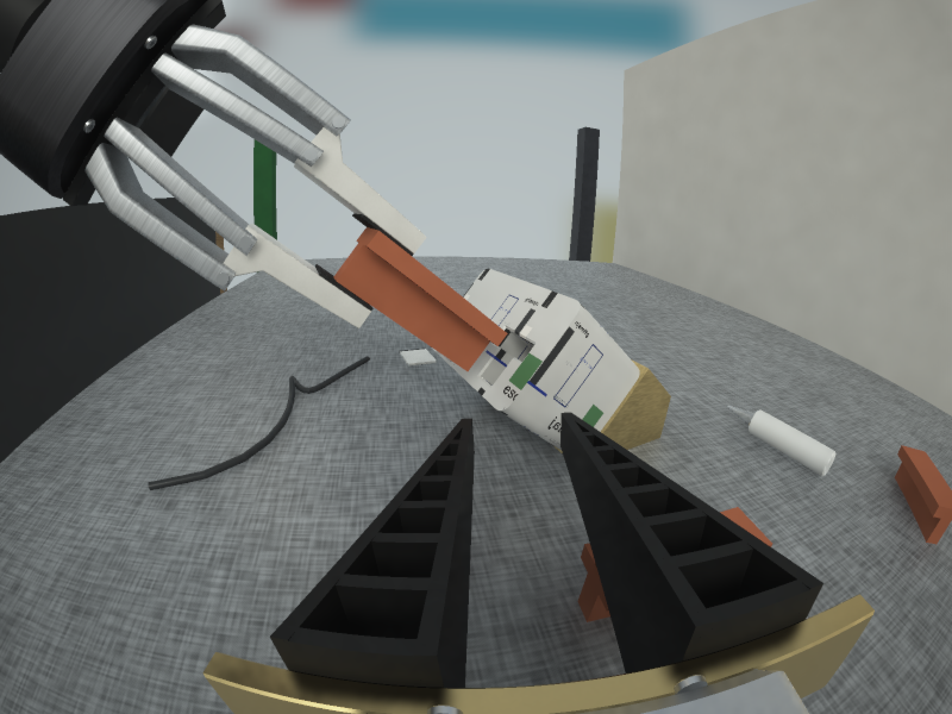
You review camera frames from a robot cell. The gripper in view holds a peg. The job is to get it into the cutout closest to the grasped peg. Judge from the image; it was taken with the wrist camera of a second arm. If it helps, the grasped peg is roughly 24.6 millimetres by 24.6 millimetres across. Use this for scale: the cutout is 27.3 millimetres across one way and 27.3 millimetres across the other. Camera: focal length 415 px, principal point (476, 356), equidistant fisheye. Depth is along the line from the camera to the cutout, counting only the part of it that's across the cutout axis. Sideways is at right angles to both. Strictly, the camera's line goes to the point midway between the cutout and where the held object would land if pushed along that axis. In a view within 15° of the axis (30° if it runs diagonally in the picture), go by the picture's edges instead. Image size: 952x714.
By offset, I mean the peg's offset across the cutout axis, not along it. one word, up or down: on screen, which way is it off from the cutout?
down
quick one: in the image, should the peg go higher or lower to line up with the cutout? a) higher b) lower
a
